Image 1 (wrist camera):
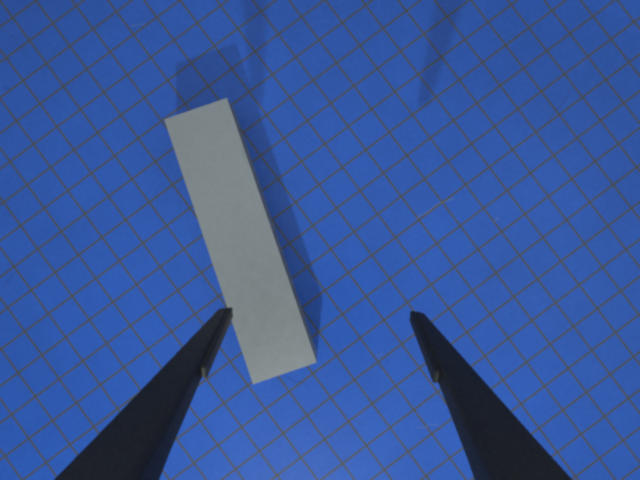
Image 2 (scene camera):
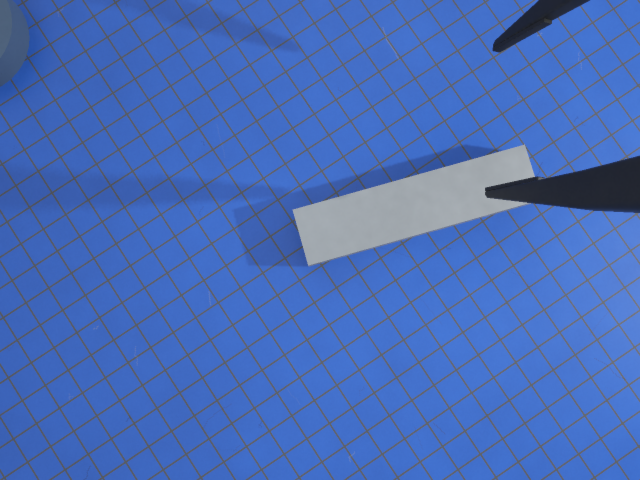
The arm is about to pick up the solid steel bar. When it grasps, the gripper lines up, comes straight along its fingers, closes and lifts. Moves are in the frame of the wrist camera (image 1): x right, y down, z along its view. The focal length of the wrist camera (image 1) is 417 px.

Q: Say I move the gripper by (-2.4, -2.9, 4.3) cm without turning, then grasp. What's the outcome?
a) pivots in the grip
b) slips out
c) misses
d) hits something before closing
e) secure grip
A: e

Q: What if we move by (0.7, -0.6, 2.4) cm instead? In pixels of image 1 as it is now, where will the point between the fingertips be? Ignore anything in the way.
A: (337, 290)

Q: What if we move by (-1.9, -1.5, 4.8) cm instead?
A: (281, 265)
